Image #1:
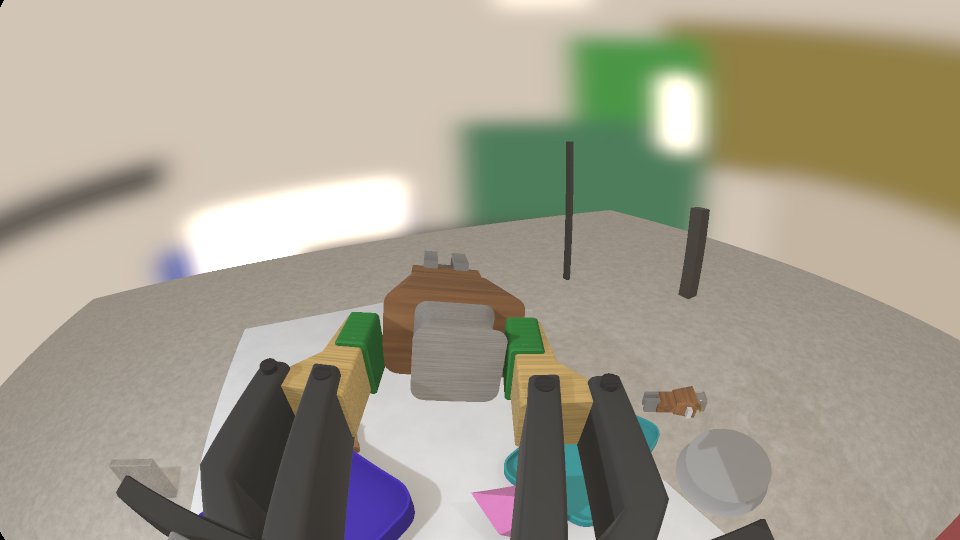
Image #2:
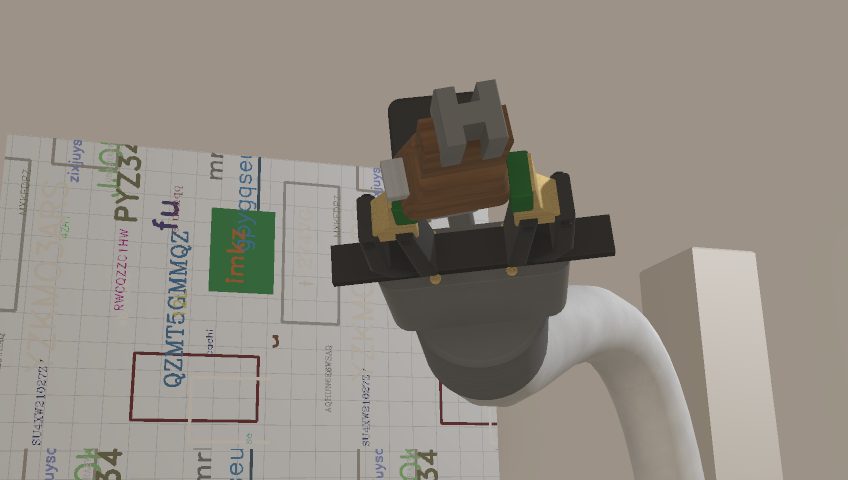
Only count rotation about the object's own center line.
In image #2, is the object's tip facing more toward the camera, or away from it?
Toward
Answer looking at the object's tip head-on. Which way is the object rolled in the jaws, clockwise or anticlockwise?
Anticlockwise
